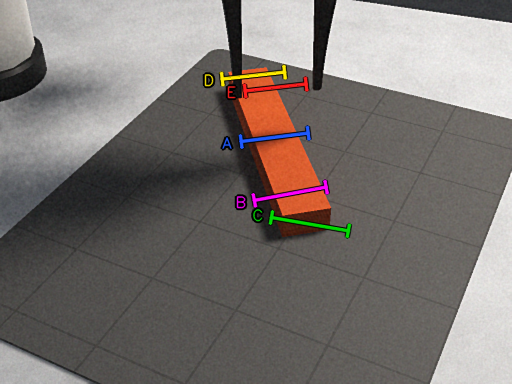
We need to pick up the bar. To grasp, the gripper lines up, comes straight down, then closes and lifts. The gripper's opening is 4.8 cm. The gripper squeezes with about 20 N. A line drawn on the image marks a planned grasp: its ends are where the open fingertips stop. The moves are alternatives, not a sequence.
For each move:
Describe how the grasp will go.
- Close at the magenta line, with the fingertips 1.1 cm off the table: It's held firmly, and lifts cleanly.
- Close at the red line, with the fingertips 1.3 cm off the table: A finger hits the bar on the way in.
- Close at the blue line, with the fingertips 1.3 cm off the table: It's held firmly, and lifts cleanly.
